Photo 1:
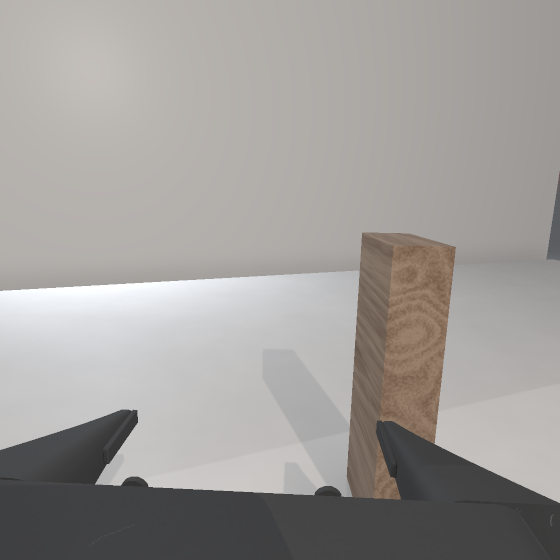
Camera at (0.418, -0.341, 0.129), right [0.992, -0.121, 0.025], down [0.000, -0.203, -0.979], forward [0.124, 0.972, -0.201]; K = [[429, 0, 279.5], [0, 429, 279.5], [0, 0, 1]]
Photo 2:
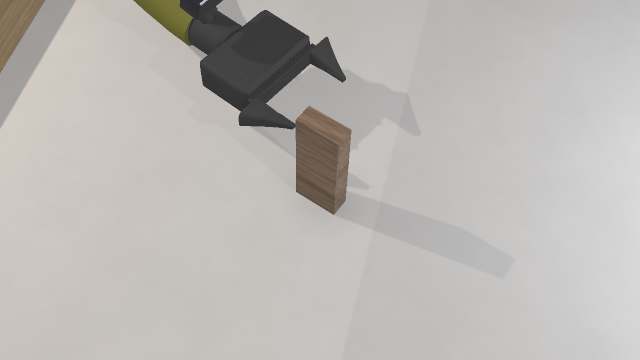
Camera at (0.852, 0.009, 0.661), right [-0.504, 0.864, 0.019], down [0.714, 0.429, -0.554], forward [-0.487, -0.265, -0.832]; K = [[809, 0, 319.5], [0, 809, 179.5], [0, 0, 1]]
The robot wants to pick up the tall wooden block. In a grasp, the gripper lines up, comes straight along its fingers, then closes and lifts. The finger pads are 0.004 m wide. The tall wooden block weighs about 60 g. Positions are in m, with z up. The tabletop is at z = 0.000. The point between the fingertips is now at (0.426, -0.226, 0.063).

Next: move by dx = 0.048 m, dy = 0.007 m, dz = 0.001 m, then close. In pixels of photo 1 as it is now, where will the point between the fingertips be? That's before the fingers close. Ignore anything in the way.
(404, 401)

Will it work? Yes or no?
No

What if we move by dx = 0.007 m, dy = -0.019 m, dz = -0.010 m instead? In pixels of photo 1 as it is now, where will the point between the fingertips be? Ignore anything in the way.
(287, 493)

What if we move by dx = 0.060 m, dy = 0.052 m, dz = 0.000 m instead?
(388, 351)

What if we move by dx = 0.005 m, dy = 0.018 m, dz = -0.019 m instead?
(266, 444)

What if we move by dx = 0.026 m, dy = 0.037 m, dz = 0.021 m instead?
(319, 316)
